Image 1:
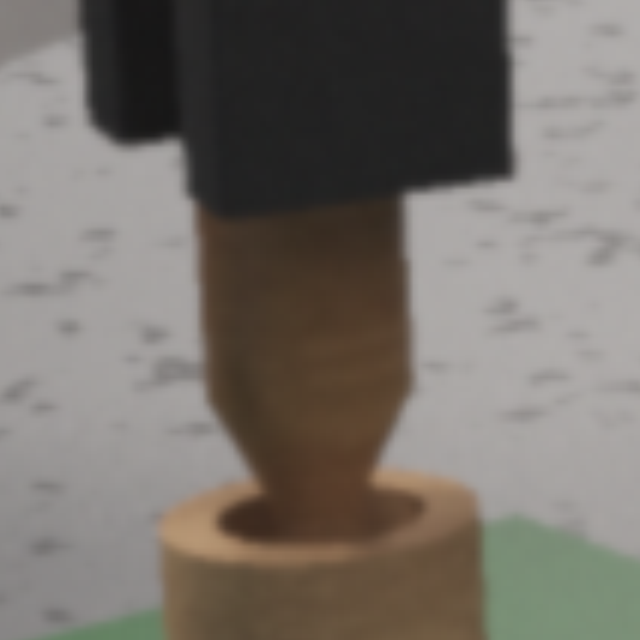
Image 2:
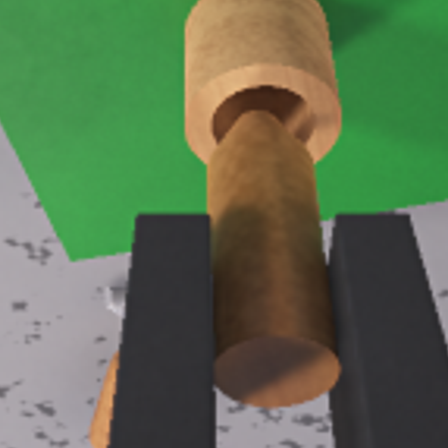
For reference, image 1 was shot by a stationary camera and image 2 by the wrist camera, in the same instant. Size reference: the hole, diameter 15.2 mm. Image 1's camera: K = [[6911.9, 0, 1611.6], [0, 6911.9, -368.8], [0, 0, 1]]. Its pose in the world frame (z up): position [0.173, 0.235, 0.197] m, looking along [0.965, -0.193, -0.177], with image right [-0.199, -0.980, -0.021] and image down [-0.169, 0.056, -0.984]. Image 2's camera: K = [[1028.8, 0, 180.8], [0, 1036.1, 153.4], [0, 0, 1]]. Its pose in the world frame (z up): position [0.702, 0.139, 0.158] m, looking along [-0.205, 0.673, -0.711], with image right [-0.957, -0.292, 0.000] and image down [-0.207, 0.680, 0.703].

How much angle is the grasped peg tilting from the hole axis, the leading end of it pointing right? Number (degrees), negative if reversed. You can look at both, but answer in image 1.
0
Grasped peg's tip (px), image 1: (317, 509)
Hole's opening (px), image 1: (320, 514)
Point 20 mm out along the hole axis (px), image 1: (304, 245)
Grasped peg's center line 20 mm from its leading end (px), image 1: (301, 240)
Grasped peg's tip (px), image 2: (256, 125)
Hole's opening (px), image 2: (262, 125)
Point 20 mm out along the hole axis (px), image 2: (271, 229)
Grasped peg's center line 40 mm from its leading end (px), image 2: (274, 359)
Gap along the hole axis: 0.1 mm
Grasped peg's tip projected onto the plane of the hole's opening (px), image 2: (256, 124)
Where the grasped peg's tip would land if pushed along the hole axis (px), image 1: (317, 511)
